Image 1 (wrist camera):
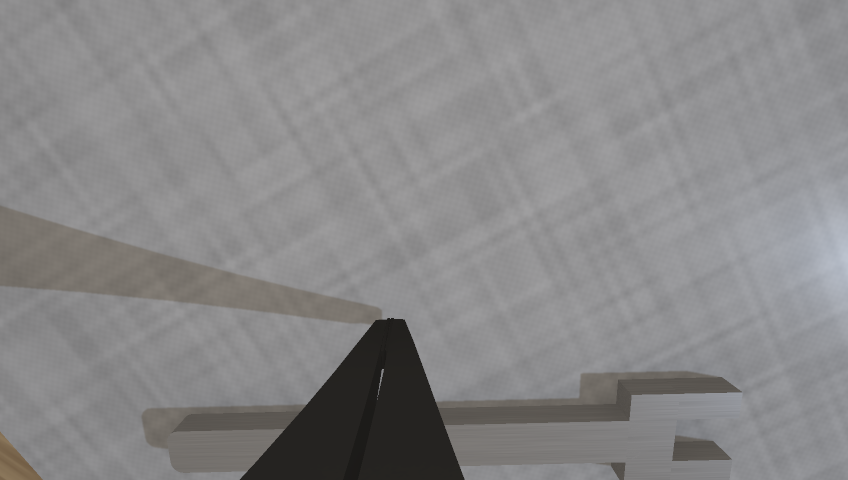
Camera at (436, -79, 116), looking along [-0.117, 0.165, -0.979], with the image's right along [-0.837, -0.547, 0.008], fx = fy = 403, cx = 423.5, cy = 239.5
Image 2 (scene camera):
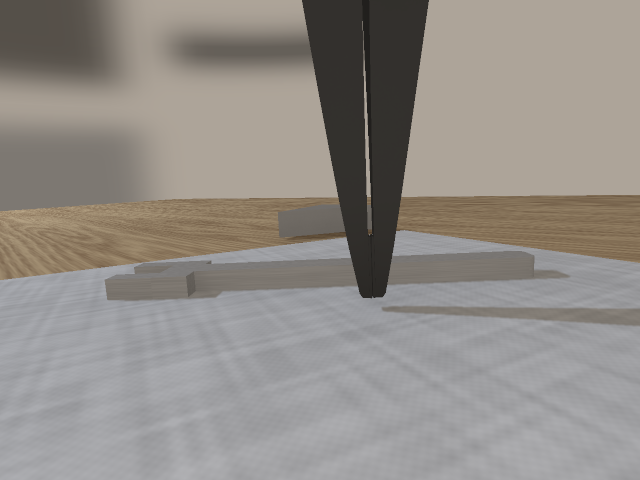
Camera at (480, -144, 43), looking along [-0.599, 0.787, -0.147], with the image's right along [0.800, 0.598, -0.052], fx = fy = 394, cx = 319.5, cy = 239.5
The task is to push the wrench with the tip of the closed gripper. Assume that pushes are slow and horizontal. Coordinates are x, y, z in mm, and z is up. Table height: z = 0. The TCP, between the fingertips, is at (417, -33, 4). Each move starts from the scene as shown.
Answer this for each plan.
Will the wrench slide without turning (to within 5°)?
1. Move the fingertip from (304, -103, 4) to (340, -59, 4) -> Yes
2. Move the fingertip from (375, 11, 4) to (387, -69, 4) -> No
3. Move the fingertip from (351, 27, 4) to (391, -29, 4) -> No
